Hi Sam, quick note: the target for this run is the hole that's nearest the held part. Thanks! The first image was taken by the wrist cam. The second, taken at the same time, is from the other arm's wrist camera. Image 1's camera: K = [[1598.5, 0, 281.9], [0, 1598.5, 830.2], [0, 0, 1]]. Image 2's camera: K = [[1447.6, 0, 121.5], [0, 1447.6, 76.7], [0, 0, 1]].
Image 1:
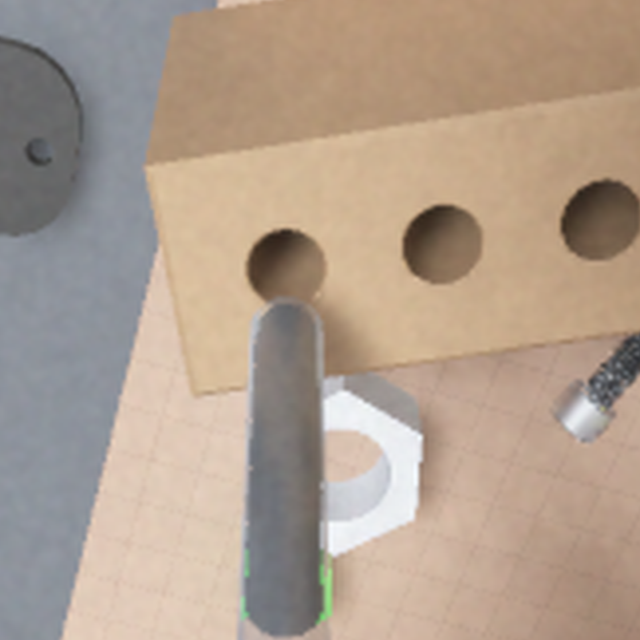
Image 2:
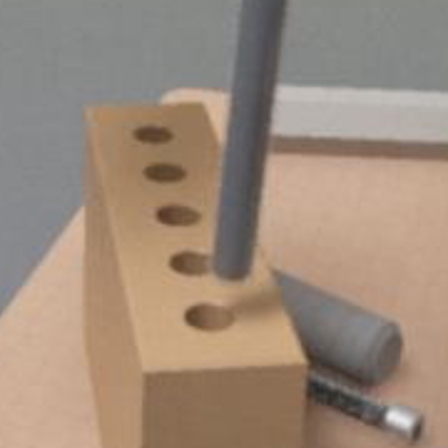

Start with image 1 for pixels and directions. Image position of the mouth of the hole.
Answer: (286, 270)

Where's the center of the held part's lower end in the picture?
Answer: (286, 327)

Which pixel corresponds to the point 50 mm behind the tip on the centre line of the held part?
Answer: (284, 586)

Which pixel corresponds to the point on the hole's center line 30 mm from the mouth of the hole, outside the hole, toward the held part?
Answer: (287, 384)

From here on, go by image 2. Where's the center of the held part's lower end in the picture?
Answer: (230, 275)

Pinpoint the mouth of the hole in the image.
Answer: (209, 316)

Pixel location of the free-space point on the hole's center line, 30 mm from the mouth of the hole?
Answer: (217, 164)

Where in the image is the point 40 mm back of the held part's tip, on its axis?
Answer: (256, 65)

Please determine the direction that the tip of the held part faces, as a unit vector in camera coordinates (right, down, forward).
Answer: [-0.07, 0.91, 0.41]

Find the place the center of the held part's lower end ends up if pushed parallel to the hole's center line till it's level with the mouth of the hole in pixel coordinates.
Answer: (228, 317)

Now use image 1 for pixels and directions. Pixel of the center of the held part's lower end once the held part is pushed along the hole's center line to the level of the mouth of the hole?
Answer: (286, 297)

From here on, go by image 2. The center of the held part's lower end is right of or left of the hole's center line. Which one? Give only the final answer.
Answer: right

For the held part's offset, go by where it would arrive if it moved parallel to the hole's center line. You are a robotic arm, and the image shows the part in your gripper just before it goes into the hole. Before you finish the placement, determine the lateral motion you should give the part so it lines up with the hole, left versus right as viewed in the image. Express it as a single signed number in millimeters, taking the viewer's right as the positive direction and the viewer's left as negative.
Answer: -3 mm

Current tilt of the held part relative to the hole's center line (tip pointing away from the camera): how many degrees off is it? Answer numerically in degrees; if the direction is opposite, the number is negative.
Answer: 0

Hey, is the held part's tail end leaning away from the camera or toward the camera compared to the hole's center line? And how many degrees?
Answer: 0°

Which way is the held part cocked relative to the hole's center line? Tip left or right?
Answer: left
